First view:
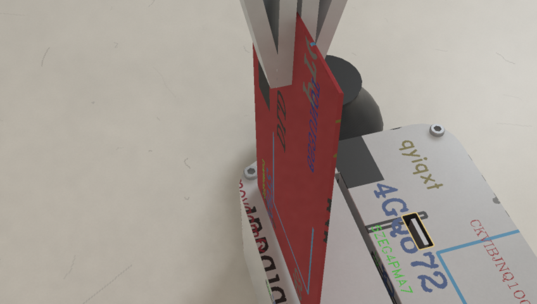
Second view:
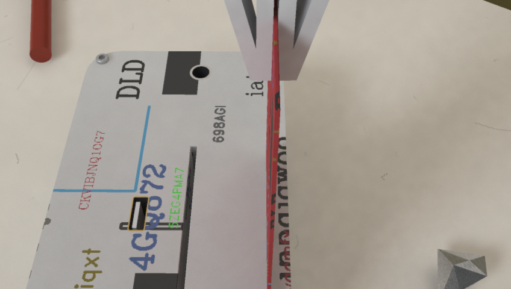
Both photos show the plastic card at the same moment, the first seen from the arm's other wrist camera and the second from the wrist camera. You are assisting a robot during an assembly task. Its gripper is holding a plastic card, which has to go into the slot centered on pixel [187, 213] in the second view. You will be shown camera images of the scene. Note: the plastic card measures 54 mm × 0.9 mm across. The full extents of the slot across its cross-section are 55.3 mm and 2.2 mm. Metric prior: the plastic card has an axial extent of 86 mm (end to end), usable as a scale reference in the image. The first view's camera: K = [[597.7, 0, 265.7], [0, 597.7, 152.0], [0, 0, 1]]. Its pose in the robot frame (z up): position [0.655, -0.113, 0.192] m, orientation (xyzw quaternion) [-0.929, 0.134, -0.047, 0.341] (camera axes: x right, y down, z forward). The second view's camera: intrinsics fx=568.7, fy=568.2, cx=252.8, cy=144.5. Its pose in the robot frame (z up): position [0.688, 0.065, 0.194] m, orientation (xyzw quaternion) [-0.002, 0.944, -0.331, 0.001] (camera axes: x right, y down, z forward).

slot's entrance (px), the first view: (369, 243)
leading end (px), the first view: (284, 254)
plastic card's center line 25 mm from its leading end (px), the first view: (284, 201)
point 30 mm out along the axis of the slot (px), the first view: (383, 181)
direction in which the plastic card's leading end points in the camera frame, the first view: [0.01, 0.67, 0.74]
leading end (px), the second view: (267, 220)
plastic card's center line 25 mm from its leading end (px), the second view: (269, 176)
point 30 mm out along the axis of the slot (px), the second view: (177, 156)
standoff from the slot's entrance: 1.1 mm
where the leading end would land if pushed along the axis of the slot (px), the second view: (267, 222)
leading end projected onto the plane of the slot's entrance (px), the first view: (283, 256)
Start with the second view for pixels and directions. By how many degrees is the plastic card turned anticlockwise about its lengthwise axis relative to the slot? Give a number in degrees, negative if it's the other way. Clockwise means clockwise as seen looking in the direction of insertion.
0
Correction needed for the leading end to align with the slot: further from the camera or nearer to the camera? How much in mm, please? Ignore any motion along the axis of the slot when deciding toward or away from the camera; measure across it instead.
5.3 mm further
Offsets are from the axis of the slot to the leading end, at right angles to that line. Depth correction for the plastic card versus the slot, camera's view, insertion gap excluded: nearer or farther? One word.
farther
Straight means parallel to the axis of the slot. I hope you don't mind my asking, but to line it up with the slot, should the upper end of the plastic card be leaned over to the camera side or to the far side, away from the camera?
Far side
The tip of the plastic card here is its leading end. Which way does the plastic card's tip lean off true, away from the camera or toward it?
Away
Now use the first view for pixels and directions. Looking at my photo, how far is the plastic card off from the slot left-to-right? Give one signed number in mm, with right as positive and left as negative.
-24.2 mm
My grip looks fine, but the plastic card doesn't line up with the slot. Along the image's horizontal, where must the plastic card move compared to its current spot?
To the right of it.
